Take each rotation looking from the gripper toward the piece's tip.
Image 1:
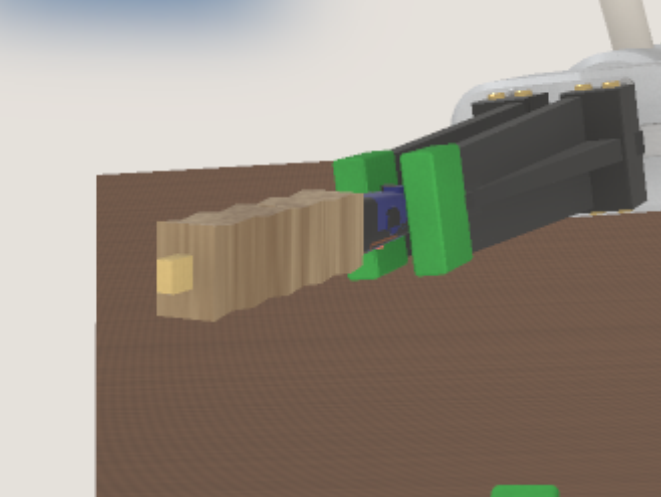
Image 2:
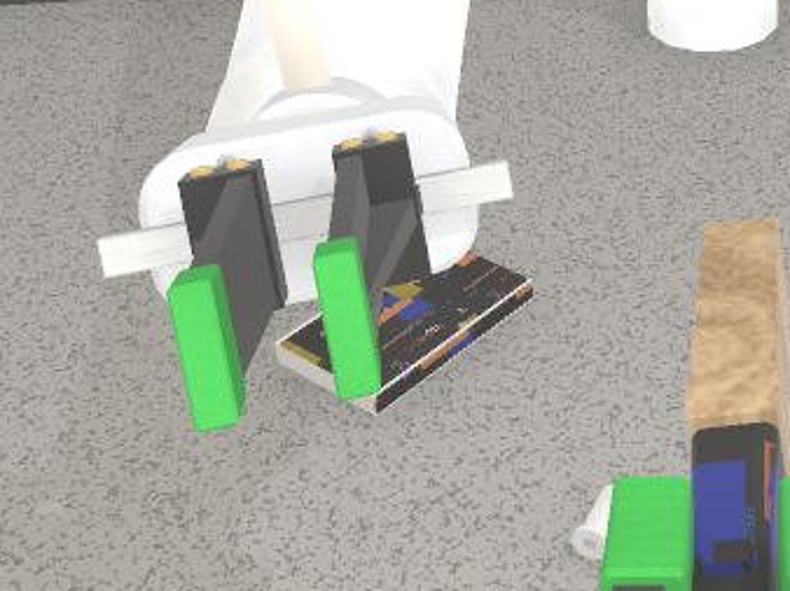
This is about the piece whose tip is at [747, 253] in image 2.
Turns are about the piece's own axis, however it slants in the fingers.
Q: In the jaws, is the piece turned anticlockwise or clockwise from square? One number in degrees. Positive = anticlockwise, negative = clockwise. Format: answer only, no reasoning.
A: 8
